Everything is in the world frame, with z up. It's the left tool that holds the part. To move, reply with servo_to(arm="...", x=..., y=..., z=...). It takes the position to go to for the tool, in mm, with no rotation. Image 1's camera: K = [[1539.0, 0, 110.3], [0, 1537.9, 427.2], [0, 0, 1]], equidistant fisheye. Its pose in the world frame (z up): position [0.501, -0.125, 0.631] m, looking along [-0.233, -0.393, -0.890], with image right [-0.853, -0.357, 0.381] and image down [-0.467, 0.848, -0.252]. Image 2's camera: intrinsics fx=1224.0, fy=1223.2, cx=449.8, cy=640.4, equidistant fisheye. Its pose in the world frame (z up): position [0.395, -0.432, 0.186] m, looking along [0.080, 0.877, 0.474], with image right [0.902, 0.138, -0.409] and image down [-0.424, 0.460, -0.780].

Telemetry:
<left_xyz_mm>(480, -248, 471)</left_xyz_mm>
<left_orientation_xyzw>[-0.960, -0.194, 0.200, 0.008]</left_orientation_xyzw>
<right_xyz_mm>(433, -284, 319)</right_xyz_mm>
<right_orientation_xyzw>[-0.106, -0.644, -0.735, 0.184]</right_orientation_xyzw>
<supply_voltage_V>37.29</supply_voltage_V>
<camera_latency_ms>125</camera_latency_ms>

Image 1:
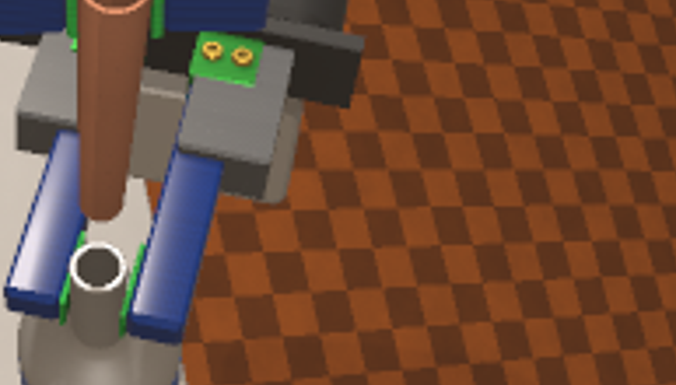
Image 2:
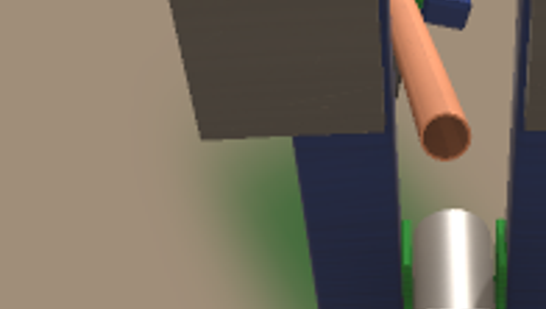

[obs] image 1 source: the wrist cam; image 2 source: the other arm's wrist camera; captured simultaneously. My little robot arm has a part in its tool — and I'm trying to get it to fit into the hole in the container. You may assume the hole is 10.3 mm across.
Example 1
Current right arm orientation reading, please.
[-0.106, -0.644, -0.735, 0.184]

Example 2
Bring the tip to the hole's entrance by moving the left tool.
servo_to(arm="left", x=470, y=-248, z=445)
